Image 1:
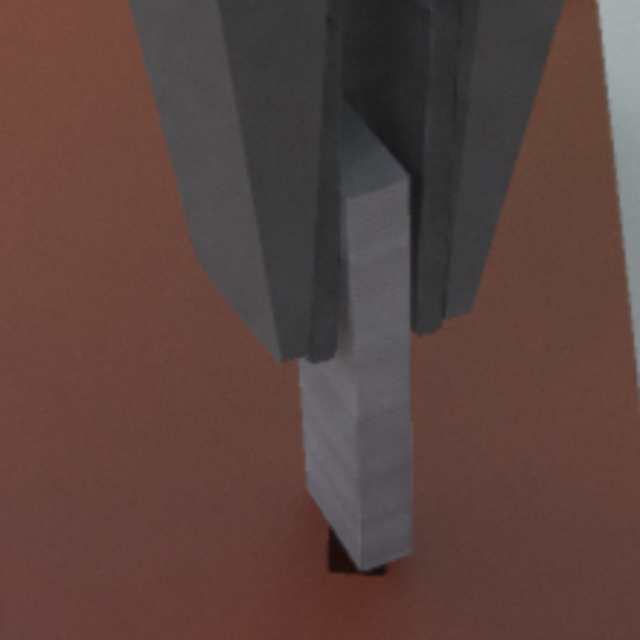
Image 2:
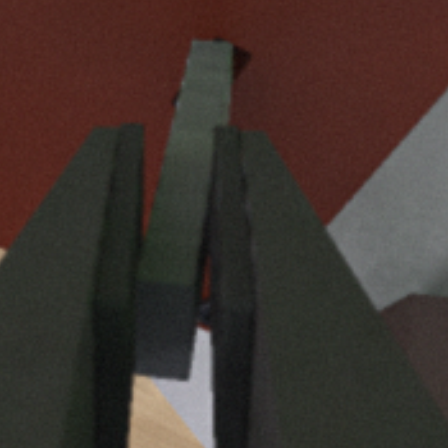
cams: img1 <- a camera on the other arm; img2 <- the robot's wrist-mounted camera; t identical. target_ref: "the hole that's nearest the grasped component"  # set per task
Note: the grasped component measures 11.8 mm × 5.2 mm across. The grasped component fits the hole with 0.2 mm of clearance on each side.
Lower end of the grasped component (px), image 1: [358, 518]
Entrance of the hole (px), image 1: [358, 523]
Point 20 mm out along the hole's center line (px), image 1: [377, 366]
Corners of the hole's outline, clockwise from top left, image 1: [331, 473], [390, 477], [387, 577], [326, 572]
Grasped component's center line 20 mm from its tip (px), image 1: [352, 358]
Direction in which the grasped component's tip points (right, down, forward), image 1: [0.09, 0.67, 0.73]
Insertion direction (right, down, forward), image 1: [-0.02, 0.67, 0.74]
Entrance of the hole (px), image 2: [210, 79]
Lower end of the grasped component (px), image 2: [210, 81]
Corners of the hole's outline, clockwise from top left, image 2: [216, 35], [253, 54], [206, 120], [169, 103]
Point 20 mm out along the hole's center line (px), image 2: [208, 184]
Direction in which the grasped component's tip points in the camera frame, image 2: [0.11, -0.48, 0.87]
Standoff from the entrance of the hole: 0.7 mm
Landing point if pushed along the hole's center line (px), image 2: [210, 78]
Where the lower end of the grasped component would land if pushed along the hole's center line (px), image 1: [358, 523]

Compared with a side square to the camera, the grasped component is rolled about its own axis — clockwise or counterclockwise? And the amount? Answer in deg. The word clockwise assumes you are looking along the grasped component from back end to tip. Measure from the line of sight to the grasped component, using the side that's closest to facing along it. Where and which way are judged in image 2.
7° counterclockwise

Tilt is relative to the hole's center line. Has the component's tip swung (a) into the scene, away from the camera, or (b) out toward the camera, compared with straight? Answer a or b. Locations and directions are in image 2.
a

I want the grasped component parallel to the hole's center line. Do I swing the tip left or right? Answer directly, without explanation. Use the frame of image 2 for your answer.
Left

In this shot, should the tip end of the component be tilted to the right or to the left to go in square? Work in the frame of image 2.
It should be tilted to the left.

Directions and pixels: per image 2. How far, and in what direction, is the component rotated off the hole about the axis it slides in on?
28 degrees counterclockwise

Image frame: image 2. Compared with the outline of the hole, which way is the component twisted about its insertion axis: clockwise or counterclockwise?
It's twisted counterclockwise.

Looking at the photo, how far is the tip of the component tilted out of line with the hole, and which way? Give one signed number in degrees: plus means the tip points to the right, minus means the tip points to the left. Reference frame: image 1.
6°

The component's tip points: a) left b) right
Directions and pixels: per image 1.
b
